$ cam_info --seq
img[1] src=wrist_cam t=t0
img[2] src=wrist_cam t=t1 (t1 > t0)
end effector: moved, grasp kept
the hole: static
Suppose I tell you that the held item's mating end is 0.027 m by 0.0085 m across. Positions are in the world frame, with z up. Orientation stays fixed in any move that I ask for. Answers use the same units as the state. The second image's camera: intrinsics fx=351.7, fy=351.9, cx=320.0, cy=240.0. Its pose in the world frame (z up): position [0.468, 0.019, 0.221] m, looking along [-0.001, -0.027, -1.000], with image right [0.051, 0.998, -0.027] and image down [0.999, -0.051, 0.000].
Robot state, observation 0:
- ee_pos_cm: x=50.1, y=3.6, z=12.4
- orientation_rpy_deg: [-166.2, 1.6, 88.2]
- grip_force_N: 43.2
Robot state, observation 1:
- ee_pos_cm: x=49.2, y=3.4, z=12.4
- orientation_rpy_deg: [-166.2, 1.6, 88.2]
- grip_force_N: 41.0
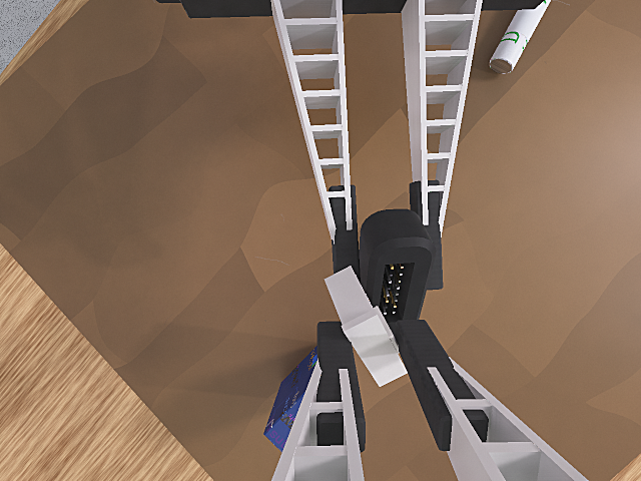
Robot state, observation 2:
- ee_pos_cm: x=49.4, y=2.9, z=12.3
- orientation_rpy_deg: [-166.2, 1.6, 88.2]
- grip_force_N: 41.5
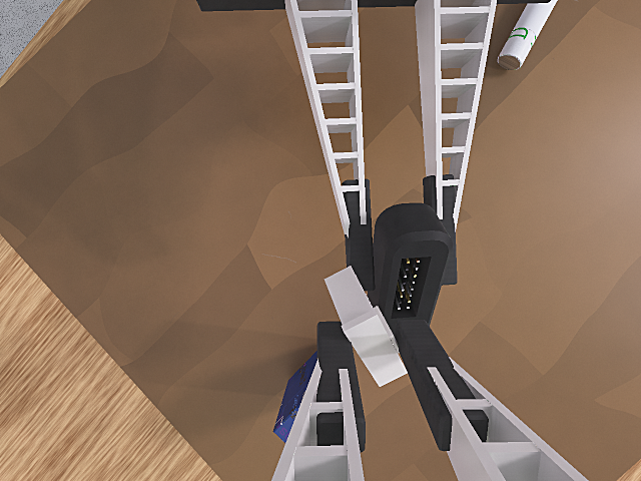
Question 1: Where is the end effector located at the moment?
x=49.4, y=2.9, z=12.3
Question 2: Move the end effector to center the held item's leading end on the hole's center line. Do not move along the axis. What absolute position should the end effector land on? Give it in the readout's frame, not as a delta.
x=49.3, y=4.7, z=12.2
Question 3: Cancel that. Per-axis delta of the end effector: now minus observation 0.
x=-0.7, y=-0.7, z=-0.1
